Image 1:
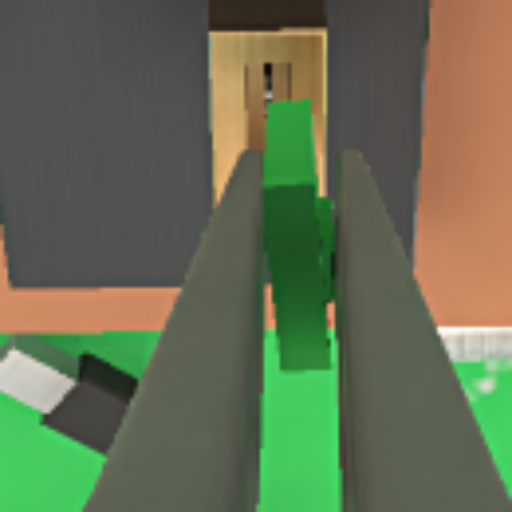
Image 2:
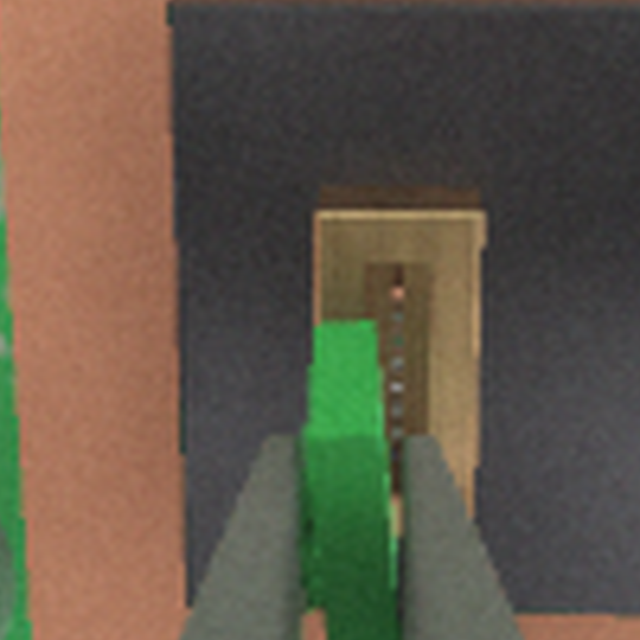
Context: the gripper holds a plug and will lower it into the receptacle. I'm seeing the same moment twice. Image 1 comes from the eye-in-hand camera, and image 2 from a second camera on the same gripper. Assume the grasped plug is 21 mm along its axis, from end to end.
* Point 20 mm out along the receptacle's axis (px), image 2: [394, 468]
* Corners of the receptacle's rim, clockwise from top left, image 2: [365, 261], [431, 262], [427, 496], [363, 495]
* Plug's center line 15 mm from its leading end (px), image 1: [297, 248]
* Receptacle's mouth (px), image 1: [268, 140]
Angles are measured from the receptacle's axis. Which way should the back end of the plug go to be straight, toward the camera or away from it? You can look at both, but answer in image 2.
Toward the camera, by 6°.
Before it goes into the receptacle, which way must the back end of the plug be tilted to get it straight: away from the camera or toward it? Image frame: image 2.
The back end must be tilted 6° toward the camera.
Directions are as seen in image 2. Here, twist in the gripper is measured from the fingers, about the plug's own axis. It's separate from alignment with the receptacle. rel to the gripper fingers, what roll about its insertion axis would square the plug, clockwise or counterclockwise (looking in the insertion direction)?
clockwise
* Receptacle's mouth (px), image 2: [396, 381]
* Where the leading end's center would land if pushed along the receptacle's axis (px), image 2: [359, 394]
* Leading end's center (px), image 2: [355, 436]
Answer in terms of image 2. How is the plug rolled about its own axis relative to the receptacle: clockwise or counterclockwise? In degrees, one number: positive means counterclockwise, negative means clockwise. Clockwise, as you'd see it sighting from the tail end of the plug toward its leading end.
5
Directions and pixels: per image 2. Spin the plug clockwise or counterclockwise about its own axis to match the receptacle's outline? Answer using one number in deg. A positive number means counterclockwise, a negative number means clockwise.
-5
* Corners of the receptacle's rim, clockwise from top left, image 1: [244, 64], [291, 63], [291, 211], [247, 212]
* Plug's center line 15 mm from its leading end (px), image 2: [356, 530]
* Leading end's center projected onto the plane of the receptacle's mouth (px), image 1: [295, 131]
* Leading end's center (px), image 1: [297, 179]
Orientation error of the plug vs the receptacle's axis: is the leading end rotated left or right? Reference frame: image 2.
Left
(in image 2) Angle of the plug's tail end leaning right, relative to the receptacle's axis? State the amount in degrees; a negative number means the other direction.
2
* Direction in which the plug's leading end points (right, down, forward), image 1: [0.02, -0.47, 0.88]
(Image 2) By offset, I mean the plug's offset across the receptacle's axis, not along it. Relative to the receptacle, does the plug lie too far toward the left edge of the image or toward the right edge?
It lies too far toward the left edge.
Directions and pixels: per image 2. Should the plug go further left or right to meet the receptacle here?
right
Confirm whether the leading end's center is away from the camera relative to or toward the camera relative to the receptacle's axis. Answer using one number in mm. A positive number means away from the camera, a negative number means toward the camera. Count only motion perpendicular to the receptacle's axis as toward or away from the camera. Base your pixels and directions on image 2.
1
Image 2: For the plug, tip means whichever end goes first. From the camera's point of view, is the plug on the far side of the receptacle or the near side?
The far side
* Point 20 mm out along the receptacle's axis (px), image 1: [270, 242]
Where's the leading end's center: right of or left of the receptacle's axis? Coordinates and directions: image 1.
Right
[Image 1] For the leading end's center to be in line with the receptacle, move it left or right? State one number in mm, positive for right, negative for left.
-3
